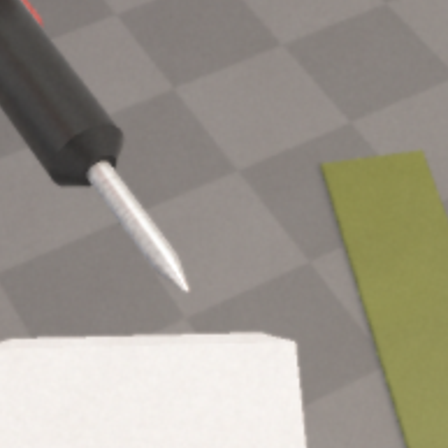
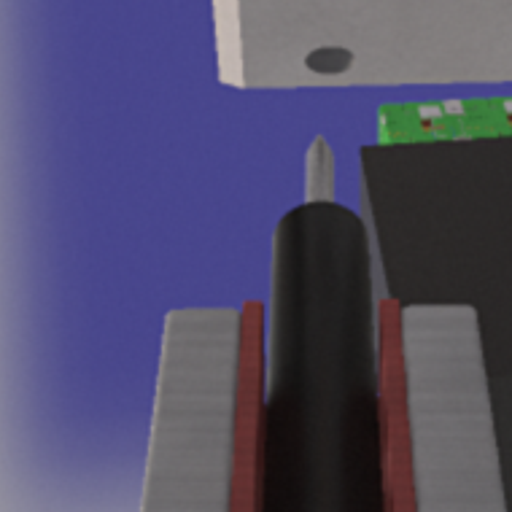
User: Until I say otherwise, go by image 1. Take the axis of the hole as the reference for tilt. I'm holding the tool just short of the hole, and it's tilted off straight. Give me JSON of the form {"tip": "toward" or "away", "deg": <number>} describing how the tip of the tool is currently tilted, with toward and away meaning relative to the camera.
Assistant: {"tip": "away", "deg": 3}
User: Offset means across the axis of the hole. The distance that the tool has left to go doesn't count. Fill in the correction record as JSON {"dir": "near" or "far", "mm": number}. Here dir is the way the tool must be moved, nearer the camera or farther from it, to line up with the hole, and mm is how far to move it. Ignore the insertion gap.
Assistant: {"dir": "far", "mm": 1.2}
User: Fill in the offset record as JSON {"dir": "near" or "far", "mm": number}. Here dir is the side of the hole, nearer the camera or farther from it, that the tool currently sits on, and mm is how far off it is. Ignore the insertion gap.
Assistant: {"dir": "near", "mm": 1.2}
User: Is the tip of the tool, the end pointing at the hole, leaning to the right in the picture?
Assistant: Yes
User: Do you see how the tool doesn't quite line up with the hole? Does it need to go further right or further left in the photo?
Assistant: It needs to go further right.
